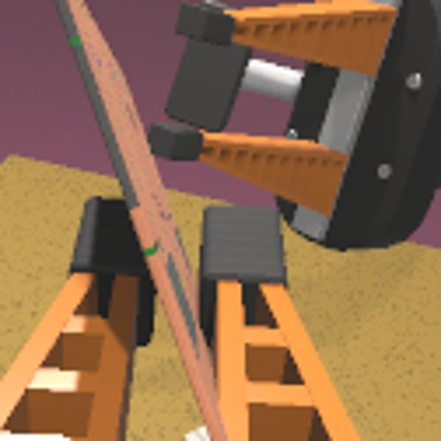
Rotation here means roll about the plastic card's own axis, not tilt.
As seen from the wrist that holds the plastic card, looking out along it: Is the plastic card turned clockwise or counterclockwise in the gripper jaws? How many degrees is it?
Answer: counterclockwise, 23°
